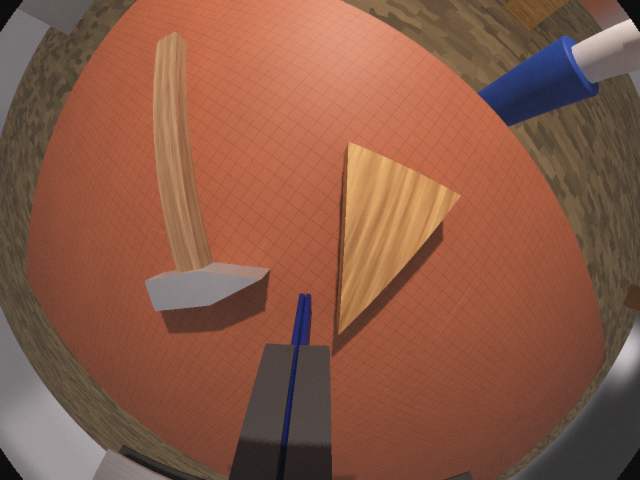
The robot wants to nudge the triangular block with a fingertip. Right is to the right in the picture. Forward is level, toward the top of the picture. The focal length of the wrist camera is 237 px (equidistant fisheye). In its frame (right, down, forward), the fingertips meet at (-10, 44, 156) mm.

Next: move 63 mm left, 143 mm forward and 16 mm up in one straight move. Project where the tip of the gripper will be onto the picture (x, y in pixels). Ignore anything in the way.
(207, 91)

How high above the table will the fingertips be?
24 mm

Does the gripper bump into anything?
No

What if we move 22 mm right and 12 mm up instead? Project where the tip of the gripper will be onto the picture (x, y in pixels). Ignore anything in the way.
(339, 312)

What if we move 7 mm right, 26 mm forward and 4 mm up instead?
(316, 269)
